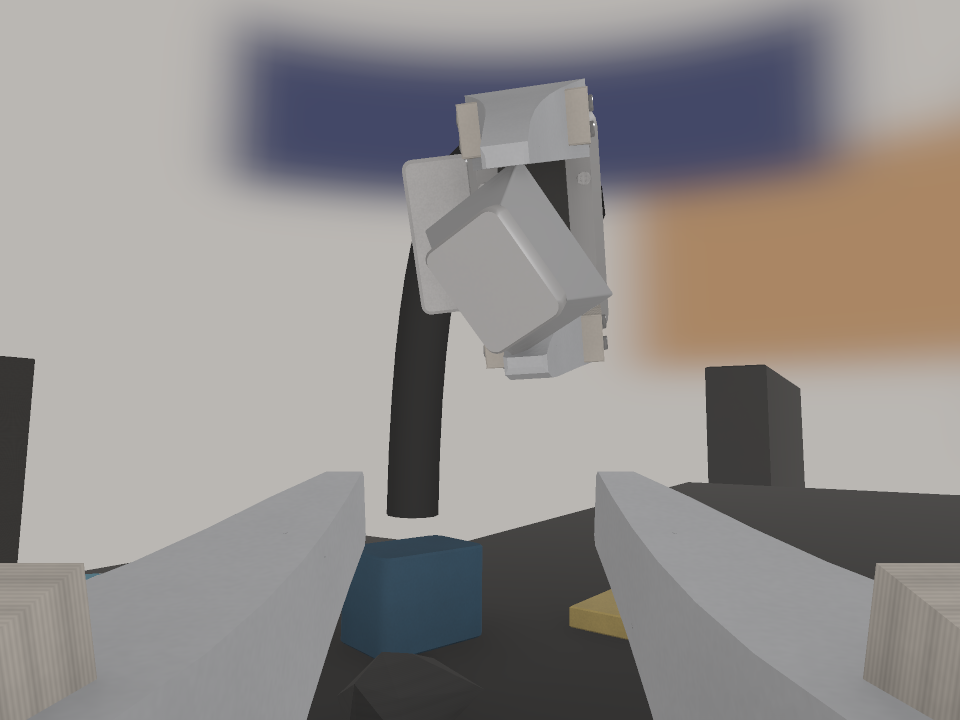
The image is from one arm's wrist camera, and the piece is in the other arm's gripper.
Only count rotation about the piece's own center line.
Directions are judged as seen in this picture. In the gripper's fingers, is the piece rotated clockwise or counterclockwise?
counterclockwise
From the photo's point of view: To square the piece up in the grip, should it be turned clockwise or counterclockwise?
clockwise
